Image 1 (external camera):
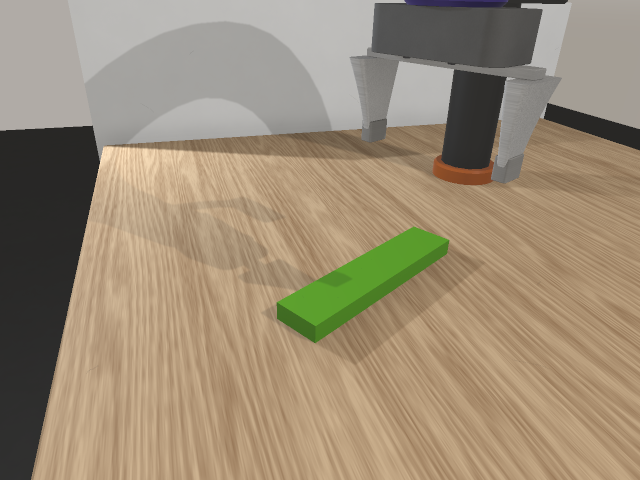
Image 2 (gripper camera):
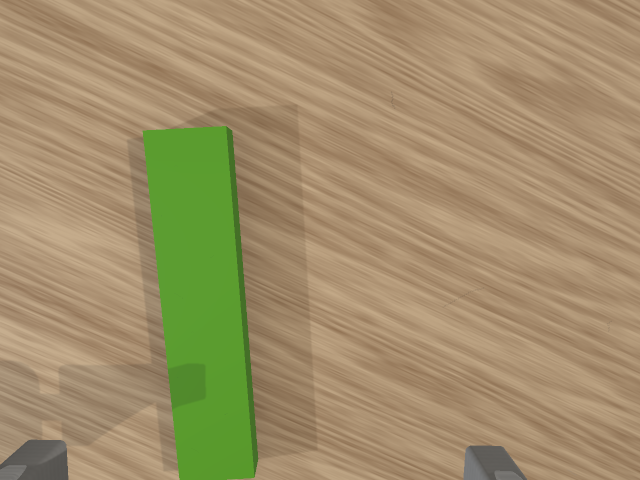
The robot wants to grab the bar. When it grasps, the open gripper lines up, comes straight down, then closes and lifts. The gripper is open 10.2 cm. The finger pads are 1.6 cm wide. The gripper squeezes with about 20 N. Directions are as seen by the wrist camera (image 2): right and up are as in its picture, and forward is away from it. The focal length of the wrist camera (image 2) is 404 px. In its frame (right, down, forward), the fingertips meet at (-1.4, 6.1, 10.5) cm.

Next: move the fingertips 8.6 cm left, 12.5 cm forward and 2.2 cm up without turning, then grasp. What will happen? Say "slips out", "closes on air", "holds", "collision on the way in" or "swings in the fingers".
collision on the way in

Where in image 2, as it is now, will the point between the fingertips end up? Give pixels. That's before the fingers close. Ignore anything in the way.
(144, 309)

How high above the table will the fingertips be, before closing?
0.5 cm

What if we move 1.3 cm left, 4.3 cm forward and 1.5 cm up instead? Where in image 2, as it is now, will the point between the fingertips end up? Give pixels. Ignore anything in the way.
(246, 365)
